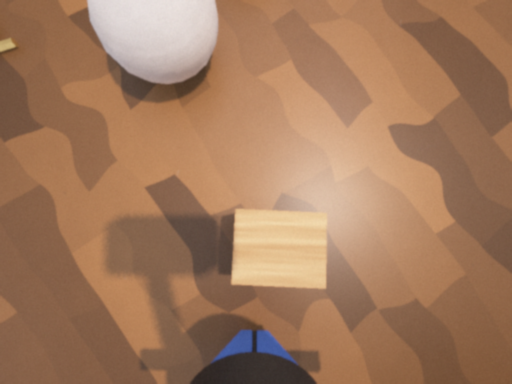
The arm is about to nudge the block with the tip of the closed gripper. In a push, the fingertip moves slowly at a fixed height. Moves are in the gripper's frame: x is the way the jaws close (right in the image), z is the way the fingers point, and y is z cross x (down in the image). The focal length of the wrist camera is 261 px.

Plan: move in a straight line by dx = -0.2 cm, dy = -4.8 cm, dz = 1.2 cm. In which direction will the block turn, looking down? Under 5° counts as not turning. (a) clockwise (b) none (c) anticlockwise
a

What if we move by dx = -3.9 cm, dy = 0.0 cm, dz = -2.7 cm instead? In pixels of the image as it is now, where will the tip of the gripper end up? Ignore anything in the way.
(180, 373)
